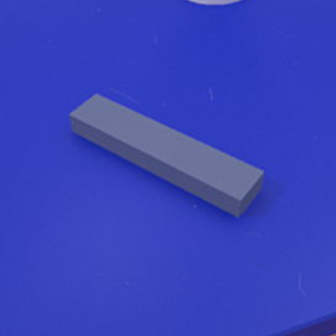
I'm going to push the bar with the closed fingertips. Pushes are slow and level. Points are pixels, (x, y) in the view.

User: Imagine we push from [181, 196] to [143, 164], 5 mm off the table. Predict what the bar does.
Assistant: It slides along with almost no turn.
